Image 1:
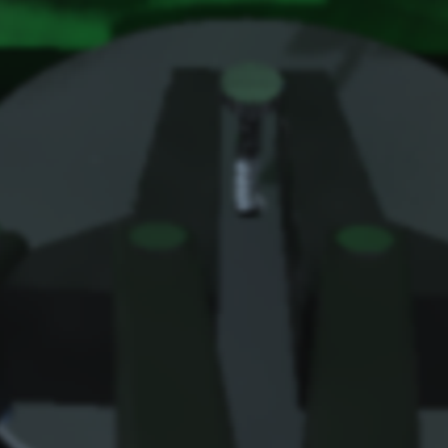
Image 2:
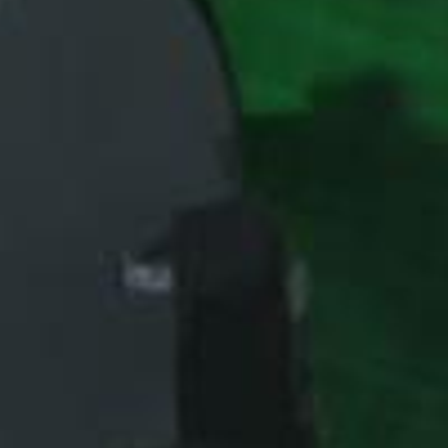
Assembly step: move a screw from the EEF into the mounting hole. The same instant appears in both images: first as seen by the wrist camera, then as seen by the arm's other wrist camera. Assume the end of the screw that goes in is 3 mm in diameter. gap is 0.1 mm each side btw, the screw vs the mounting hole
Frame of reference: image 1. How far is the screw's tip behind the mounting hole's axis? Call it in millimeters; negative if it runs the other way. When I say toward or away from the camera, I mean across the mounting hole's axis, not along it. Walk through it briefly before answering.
Image 1: tip at (246, 202), mounting hole at (249, 206)
Image 2: tip at (133, 277), mounting hole at (124, 273)
Let g be the gap along the axis, d the offset away from image 1's camera, and s the offset to the right in image 1
s ≈ -0.4 mm
In image 1 it looks 0.4 mm out along the axis: 0.66 g + 0.75 d = 0.4
In image 2 it looks 0.4 mm across the axis (down is positive): -0.72 d + 0.69 s = 0.4
Solving: g = 1.7 mm, d = -0.9 mm
So: -0.9
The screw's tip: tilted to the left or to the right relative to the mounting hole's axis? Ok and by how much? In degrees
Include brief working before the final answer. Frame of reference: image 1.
Tip at (246, 202)
20 mm back along its center line: (251, 85)
If it were straight, that would be at (250, 88)
The difference has a component of 0.7 px to the right
At about 8.54 px/mm, that's 0.7 / 8.54 = 0.1 mm
Its tail end leans asin(0.1 / 20) = 0° that way
So: 0°
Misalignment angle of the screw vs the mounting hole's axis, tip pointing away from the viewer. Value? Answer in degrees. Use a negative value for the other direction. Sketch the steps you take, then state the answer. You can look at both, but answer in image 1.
Tip at (246, 202)
20 mm back along its center line: (251, 85)
If it were straight, that would be at (250, 88)
The difference has a component of 2.9 px away from the viewer
At about 5.79 px/mm, that's 2.9 / 5.79 = 0.5 mm
Its tail end leans asin(0.5 / 20) = 1° that way, so its tip points toward the viewer
So: -1
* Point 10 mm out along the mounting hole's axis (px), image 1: (252, 152)
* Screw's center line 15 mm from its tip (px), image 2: (251, 286)
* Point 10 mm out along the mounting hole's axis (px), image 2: (200, 280)
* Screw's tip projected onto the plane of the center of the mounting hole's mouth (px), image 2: (120, 276)
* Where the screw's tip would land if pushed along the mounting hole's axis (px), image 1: (246, 211)
